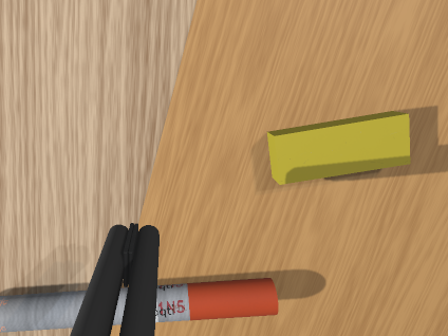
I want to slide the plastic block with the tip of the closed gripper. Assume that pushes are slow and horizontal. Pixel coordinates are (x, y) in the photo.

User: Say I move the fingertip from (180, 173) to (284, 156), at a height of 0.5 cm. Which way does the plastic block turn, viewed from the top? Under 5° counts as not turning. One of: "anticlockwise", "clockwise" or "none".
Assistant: none
